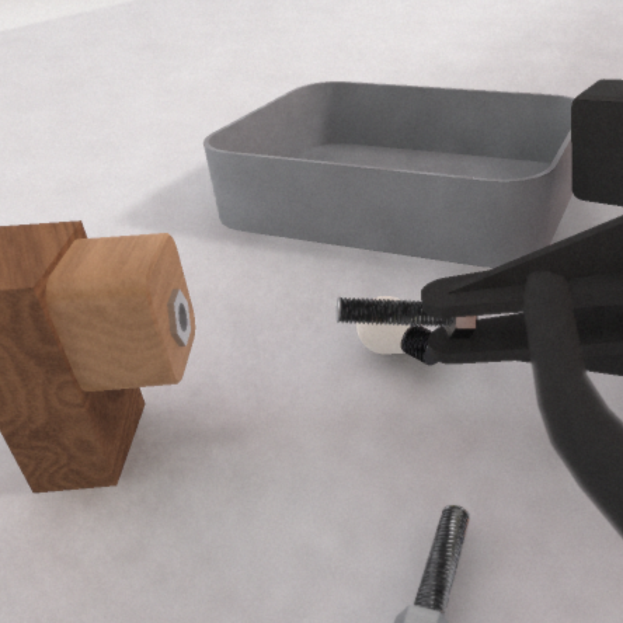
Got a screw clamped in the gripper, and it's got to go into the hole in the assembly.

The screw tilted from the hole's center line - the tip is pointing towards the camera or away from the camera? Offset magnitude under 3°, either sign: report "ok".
towards

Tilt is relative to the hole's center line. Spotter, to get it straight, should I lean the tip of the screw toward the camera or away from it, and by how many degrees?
Away from the camera, 8.4°

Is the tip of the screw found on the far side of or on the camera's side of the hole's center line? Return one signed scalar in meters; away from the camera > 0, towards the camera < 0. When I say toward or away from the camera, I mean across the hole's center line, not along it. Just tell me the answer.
-0.002

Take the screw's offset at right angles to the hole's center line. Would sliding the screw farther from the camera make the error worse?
No

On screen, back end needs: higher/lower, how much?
Higher, 6.9°

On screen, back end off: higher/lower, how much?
Lower, 6.9°

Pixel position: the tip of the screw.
[337, 310]

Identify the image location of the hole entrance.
[182, 317]

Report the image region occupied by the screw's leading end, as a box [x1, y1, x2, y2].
[336, 297, 338, 323]

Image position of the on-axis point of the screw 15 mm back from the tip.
[388, 312]

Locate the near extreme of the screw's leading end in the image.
[338, 310]

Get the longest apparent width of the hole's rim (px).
29

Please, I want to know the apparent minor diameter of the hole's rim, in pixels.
8

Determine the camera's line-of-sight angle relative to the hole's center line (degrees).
74.8

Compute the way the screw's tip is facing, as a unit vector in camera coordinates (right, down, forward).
[-0.98, -0.03, -0.20]

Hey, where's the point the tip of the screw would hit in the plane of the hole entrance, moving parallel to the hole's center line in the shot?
[181, 322]

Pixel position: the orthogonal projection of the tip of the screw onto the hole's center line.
[337, 305]
